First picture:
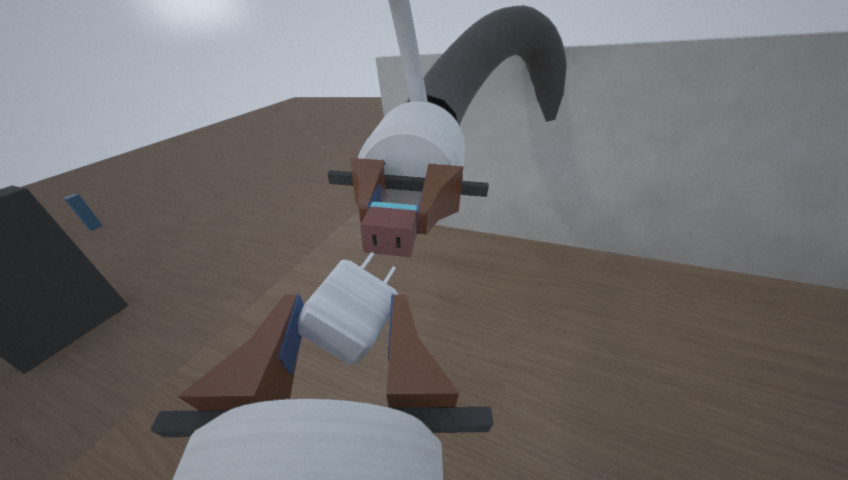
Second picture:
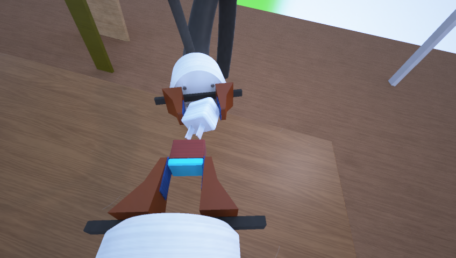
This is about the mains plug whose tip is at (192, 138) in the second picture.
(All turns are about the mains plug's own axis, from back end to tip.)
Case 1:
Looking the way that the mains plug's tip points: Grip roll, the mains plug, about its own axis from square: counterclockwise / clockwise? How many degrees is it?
Clockwise, 26 degrees
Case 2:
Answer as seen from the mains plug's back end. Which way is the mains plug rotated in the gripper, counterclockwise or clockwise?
Clockwise
